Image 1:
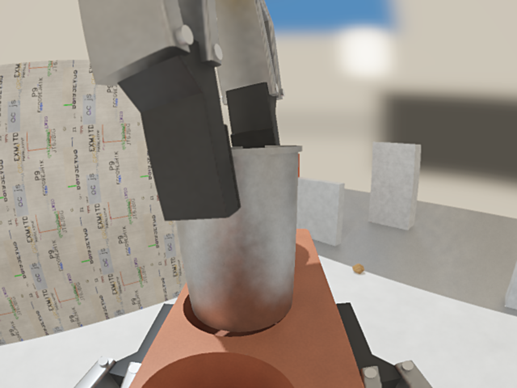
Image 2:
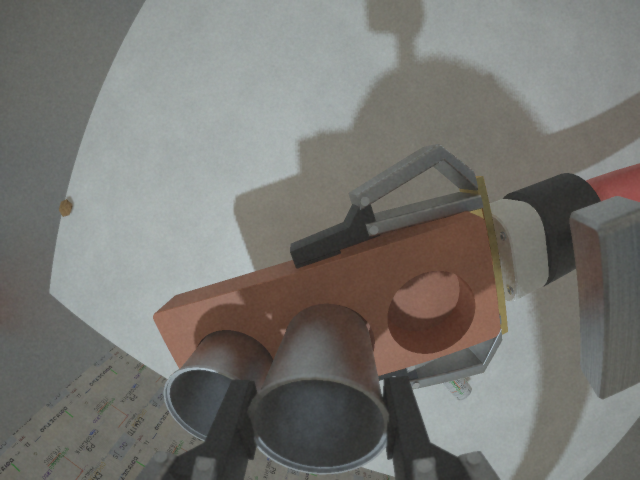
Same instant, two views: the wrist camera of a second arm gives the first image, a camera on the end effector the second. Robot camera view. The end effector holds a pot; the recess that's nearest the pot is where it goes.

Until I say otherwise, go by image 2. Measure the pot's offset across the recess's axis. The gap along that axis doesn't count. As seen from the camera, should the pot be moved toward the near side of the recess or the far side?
far

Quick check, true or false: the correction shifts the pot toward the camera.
False

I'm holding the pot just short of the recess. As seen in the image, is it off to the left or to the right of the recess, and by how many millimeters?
To the left, 1 mm

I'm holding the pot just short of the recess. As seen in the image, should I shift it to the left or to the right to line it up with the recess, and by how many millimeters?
To the right, 1 mm

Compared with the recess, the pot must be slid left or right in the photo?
Right
